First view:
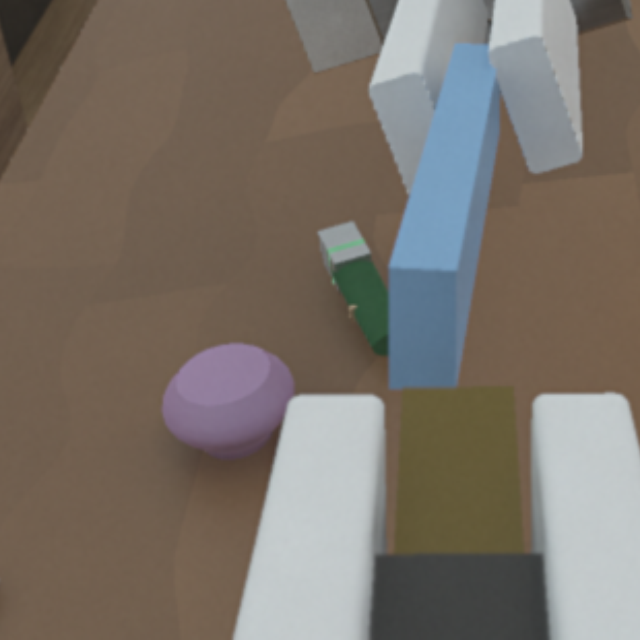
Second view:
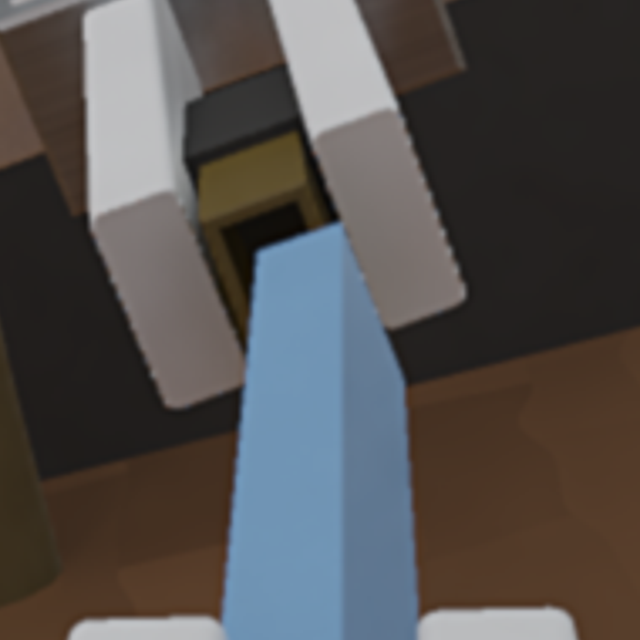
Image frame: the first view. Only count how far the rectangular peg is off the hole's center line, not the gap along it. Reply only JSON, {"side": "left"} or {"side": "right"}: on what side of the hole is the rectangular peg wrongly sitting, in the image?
{"side": "left"}

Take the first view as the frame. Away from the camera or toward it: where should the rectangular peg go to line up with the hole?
Away from it

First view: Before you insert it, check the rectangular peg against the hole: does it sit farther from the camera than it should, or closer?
Closer

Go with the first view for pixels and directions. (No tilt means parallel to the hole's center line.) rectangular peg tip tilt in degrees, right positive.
-5

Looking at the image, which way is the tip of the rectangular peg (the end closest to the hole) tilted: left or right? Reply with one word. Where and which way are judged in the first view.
left

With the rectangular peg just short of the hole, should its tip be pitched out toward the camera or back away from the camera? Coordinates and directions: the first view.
Back away from the camera
